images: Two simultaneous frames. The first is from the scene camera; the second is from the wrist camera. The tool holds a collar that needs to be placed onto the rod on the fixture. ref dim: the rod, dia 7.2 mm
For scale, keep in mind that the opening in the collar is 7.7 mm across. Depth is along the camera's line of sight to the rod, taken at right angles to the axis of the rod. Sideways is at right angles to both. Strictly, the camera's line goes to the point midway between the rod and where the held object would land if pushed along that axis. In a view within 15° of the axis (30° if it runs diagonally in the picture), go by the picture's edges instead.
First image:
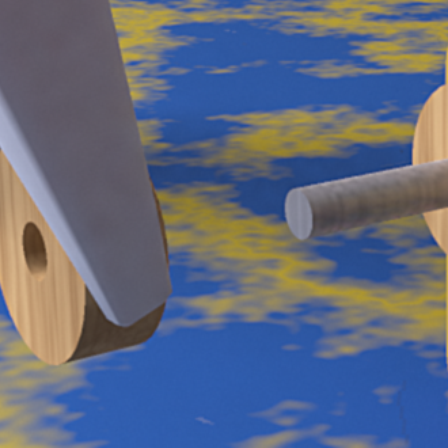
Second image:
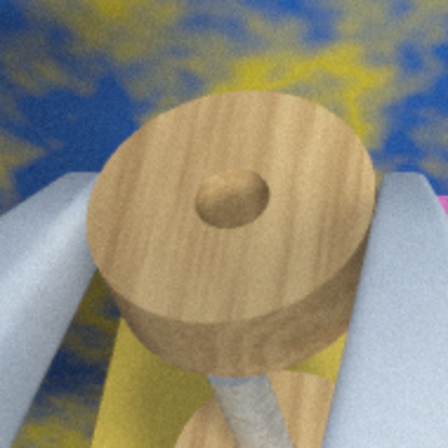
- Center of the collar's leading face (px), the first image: (117, 234)
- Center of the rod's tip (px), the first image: (298, 214)
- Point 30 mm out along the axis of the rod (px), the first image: (95, 256)
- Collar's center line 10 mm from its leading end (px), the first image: (44, 249)
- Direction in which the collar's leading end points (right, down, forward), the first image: [0.76, -0.13, 0.63]
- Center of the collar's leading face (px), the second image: (252, 258)
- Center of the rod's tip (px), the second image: (232, 361)
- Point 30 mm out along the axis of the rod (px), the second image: (178, 225)
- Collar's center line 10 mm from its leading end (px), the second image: (234, 205)
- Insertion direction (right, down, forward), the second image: [0.00, 0.62, 0.79]
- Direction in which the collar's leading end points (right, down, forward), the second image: [0.00, 0.62, 0.79]
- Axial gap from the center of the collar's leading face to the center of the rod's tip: 23.8 mm
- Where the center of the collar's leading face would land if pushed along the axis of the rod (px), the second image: (286, 362)
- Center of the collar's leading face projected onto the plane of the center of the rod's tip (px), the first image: (273, 202)

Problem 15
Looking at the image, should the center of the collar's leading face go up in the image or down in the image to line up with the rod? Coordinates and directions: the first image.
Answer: Down

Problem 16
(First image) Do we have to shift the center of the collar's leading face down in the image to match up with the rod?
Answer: Yes

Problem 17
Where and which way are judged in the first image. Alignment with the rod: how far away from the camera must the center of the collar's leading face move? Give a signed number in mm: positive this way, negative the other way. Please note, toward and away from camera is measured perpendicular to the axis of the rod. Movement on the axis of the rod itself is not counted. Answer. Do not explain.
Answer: -6.4

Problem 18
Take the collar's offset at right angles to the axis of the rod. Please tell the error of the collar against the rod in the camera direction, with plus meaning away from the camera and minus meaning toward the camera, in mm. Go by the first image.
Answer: +6.4 mm

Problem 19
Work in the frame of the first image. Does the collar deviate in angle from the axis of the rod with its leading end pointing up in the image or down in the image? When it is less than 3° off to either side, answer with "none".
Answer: none
